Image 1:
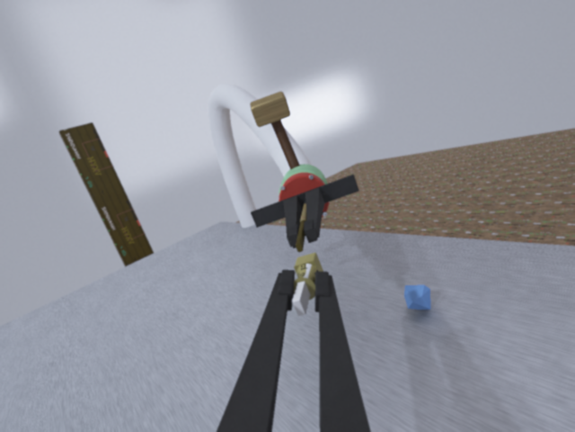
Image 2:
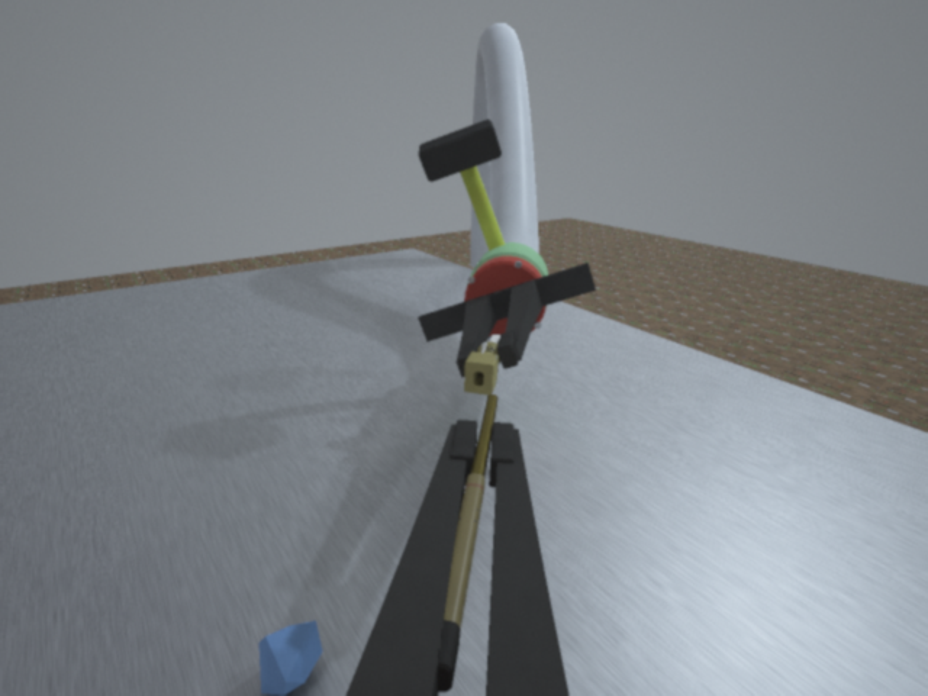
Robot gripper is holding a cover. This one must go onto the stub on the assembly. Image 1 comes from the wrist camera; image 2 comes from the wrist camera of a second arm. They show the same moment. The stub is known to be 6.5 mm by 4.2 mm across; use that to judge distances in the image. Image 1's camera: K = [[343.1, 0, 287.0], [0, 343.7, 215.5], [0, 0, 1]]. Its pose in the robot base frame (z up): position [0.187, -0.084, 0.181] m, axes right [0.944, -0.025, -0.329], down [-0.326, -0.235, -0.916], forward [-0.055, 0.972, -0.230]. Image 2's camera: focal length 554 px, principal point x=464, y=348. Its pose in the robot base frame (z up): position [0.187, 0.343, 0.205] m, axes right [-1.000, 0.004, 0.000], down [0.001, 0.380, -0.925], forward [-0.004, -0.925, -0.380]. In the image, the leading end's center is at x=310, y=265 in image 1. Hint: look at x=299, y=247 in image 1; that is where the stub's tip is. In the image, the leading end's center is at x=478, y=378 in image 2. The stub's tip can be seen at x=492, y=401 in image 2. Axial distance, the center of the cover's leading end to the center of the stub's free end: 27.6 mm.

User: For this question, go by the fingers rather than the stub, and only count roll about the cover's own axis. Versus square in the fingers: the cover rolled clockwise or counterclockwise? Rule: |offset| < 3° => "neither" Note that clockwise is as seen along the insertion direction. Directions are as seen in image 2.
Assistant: counterclockwise

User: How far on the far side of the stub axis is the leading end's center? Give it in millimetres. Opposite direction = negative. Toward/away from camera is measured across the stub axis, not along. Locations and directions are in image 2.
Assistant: 5

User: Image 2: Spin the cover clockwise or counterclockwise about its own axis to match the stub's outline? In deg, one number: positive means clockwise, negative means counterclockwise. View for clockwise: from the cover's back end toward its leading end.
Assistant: 0
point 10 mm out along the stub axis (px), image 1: x=298, y=253
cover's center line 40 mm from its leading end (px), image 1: x=301, y=300
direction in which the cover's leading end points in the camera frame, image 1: [0.19, -0.32, 0.93]
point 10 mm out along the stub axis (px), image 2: x=494, y=390
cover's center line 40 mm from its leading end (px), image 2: x=494, y=347
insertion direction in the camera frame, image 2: [-0.14, 0.36, -0.92]
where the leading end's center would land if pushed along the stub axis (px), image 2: x=470, y=407
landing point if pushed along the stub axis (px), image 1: x=312, y=248
